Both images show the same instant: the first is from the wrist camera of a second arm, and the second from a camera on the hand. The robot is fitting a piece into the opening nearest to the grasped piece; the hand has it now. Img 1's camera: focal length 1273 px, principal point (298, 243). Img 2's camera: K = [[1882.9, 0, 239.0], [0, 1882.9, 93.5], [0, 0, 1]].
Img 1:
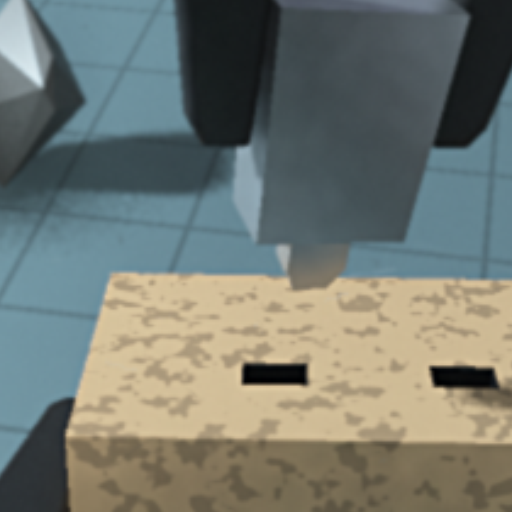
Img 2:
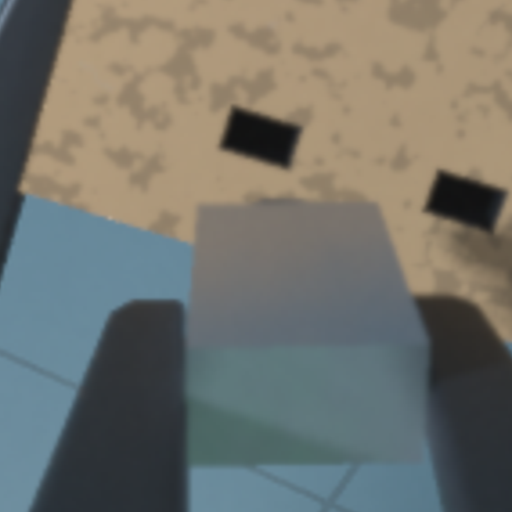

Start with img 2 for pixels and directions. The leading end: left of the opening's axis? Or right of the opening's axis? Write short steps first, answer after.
Leading end at (281, 209), opening at (260, 137)
Gap along the axis ≈ 10.3 mm
Pushed straight in, it lands at (286, 163)
Its miss has a component of 28.7 px right
Scale that way ≈ 12.08 px/mm
Offset = 28.7 / 12.08 = 2.4 mm
=> right
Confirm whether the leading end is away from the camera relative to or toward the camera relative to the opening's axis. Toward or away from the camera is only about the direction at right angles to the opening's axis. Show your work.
Img 2: leading end at (281, 209), opening at (260, 137)
Img 1: leading end at (306, 283), opening at (274, 373)
Let g be the gap along the axis, d the offset away from img 2's camera, and s the offset to the right in img 2
s ≈ 2.4 mm
In img 2 it looks 5.2 mm out along the axis: 0.34 g + 0.94 d - 0.02 s = 5.2
In img 1 it looks 8.1 mm out along the axis: 0.86 g - 0.5 d + 0.1 s = 8.1
Solving: g = 10.2 mm, d = 1.9 mm
=> away
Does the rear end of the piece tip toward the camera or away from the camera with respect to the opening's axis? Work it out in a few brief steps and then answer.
If it were straight, the piece would be seen about 22° from end-on
It's seen about 28° from end-on
Its rear end leans 28 - 22 = 6° away from the camera, so its leading end points toward the camera
=> away
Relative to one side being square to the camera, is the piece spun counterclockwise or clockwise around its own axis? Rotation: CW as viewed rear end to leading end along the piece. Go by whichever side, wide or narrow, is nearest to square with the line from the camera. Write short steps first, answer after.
Across its leading end, its midline runs from (262, 209) to (301, 208)
Square to the camera, that would run from (262, 211) to (301, 206)
So it's rolled about 7° clockwise
=> clockwise
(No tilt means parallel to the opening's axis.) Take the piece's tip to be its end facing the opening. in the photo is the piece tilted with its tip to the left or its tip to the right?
left
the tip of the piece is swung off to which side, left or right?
left
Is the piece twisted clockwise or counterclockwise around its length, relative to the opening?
counterclockwise
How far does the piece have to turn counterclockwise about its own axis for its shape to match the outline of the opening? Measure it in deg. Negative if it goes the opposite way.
-17
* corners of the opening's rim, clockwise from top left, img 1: (244, 363), (305, 364), (306, 384), (242, 383)
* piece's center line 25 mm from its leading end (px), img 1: (353, 19)
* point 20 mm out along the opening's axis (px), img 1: (278, 176)
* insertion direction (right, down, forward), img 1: [-0.02, 0.91, 0.42]
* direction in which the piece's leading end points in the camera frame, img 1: [-0.15, 0.86, 0.48]
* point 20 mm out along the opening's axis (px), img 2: (247, 229)
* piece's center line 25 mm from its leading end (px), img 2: (304, 386)
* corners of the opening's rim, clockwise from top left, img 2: (233, 107), (301, 128), (287, 168), (220, 147)
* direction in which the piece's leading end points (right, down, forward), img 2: [-0.04, -0.41, 0.91]
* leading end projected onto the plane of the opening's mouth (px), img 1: (303, 382)
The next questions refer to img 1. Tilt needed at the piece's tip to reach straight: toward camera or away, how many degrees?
Toward, 4°
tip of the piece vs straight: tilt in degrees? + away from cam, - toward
+4°
